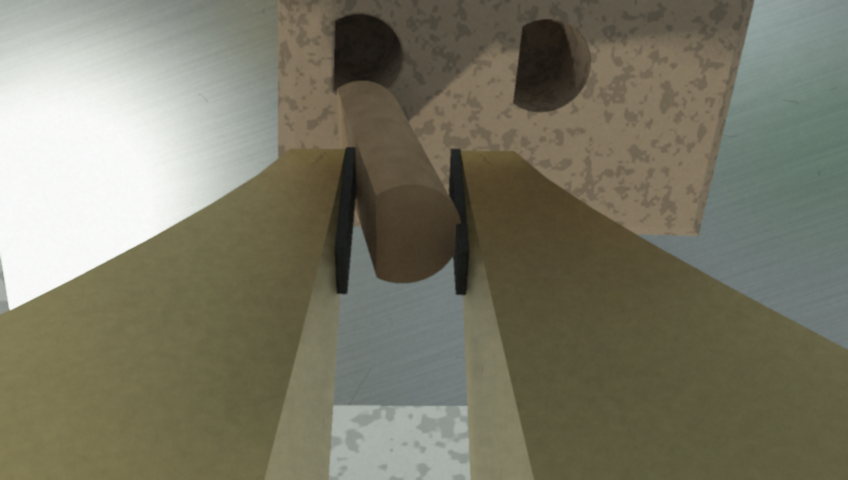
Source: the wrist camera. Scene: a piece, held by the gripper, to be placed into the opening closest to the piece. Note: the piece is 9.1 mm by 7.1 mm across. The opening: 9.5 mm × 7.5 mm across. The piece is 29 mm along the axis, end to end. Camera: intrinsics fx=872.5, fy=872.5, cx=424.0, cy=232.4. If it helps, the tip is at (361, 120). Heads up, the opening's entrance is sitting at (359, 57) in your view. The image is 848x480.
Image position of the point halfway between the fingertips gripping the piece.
(402, 168)

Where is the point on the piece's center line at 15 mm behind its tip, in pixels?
(381, 171)

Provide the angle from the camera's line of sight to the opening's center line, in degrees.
15

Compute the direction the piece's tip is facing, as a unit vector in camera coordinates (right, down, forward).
[-0.20, -0.44, 0.88]

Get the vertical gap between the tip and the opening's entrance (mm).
2.1

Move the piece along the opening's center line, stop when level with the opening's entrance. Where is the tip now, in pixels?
(360, 114)

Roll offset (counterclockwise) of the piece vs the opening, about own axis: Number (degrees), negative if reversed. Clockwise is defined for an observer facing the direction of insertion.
3

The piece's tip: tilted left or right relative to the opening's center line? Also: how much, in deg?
6° left

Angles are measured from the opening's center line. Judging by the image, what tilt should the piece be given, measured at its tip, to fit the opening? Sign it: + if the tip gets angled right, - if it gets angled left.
6°

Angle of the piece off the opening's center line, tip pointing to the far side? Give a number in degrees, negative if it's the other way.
0

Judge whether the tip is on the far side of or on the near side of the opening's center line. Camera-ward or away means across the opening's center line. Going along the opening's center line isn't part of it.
far side

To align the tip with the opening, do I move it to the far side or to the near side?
near side
